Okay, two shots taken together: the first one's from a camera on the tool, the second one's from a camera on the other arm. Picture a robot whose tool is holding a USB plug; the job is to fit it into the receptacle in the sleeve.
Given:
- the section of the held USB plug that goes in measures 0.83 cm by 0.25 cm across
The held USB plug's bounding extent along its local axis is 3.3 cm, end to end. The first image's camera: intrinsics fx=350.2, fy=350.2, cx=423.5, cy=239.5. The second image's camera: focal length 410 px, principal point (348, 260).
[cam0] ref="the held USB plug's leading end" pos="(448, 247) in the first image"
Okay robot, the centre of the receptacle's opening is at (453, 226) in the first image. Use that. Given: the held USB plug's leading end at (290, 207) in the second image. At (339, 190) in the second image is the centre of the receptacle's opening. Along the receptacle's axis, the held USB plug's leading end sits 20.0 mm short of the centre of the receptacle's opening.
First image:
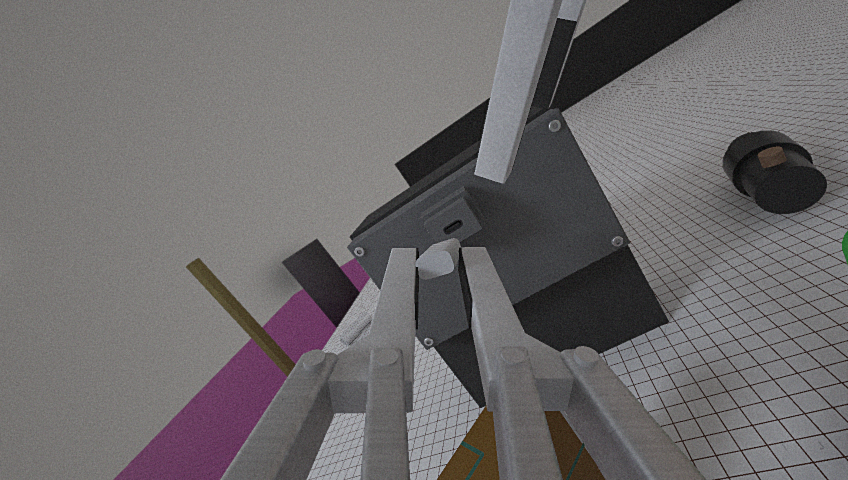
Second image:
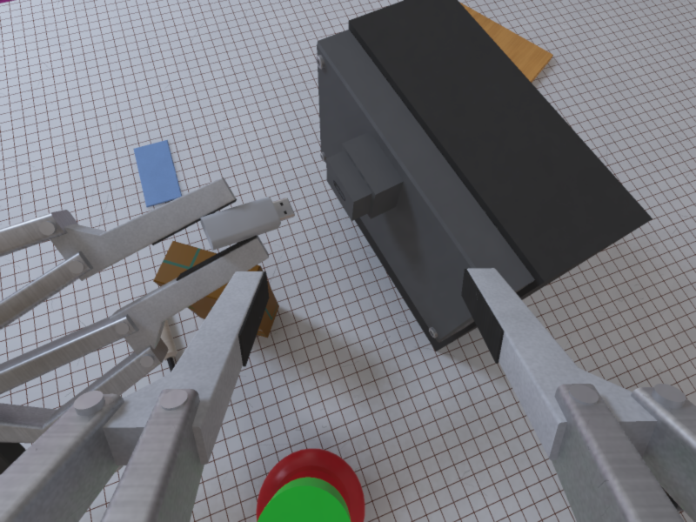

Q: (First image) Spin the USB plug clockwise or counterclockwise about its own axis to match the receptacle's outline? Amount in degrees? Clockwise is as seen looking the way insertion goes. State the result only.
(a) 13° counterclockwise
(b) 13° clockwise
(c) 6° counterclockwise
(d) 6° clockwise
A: a
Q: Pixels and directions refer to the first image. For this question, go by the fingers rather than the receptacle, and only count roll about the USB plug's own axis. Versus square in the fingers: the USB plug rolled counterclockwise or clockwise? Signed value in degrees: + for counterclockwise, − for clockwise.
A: +19
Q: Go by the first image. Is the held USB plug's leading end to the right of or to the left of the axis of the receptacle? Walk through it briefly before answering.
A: Tip at (448, 247), receptacle at (453, 226)
Gap along the axis ≈ 20.0 mm
Pushed straight in, it lands at (448, 232)
Its miss has a component of 4.2 px left
Scale that way ≈ 2.18 px/mm
Offset = 4.2 / 2.18 = 1.9 mm
Answer: left
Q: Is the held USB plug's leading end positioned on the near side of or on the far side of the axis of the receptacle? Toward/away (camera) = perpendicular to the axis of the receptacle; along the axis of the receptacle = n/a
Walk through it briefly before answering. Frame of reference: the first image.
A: The first image: tip at (448, 247), receptacle at (453, 226)
The second image: tip at (290, 207), receptacle at (339, 190)
Let g be the gap along the axis, d the offset away from the first image's camera, and s the offset to the right in the first image
s ≈ -1.9 mm
In the first image it looks 8.2 mm out along the axis: 0.29 g + 0.96 d + 0.02 s = 8.2
In the second image it looks 19.9 mm out along the axis: 0.97 g + 0.26 d + 0.03 s = 19.9
Solving: g = 19.9 mm, d = 2.6 mm
Answer: far side
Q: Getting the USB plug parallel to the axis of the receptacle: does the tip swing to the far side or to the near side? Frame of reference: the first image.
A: near side
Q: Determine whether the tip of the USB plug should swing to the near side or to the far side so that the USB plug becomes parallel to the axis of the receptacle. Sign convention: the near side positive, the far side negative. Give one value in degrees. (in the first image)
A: +10
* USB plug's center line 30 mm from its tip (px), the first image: (436, 263)
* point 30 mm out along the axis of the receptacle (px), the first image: (453, 250)
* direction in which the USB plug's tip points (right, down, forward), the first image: [0.20, -0.15, 0.97]
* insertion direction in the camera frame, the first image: [0.07, -0.33, 0.94]
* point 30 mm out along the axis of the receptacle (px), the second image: (270, 222)
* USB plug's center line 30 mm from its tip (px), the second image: (215, 231)
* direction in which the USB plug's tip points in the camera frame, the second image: [0.85, -0.35, 0.40]
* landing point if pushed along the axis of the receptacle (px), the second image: (335, 186)
